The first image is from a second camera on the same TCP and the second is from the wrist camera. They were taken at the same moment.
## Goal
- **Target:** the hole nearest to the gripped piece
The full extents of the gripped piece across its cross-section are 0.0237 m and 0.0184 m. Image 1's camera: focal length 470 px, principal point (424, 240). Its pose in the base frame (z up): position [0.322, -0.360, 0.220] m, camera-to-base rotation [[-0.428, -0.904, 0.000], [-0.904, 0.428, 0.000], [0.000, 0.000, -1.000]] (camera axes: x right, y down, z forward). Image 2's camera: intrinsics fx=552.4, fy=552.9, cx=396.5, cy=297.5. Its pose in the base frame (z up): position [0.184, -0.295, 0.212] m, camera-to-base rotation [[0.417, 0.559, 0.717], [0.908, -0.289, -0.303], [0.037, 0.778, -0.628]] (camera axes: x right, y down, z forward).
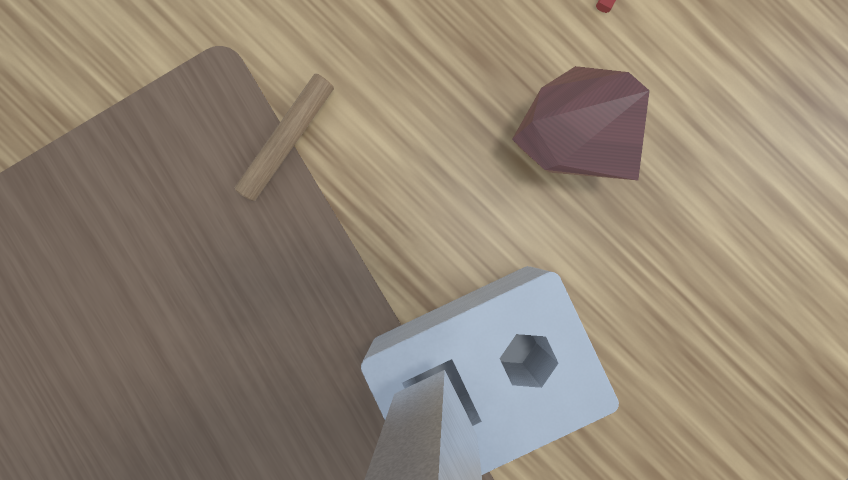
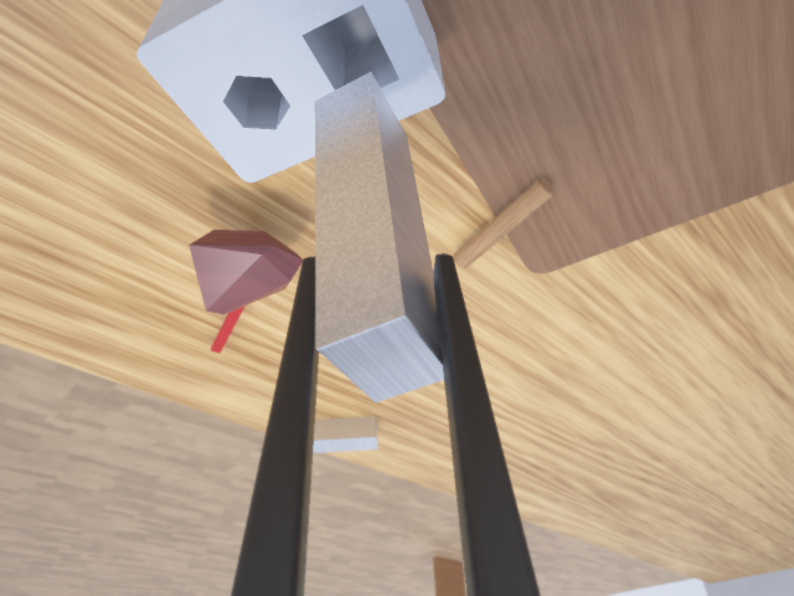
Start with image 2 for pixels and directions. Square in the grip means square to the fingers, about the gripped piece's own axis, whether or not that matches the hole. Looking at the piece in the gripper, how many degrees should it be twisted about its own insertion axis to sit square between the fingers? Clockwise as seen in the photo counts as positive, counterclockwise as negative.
26°
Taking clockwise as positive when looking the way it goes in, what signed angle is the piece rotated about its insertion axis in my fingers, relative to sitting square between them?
-26°
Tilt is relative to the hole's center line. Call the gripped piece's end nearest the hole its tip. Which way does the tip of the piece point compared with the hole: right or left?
Left
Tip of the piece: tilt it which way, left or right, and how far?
3° to the right
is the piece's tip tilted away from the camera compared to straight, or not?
yes
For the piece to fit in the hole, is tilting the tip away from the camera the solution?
No
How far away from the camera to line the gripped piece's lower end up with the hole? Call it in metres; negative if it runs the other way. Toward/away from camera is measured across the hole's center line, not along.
-0.005
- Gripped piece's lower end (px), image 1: (435, 413)
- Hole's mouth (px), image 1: (441, 402)
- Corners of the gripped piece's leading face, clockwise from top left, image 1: (394, 393), (444, 369), (476, 434), (426, 457)
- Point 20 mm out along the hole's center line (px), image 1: (443, 422)
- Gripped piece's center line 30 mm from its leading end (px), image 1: (431, 459)
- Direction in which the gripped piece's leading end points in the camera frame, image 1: [0.06, -0.03, 1.00]
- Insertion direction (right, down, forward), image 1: [0.00, 0.00, 1.00]
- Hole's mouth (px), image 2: (352, 58)
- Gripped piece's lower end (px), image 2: (362, 118)
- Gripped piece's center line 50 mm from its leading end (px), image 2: (374, 232)
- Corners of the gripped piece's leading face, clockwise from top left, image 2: (314, 100), (371, 70), (406, 135), (354, 160)
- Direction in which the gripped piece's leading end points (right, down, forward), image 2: [-0.10, -0.76, 0.65]
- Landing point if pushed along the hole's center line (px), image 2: (362, 73)
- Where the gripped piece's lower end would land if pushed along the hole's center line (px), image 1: (433, 388)
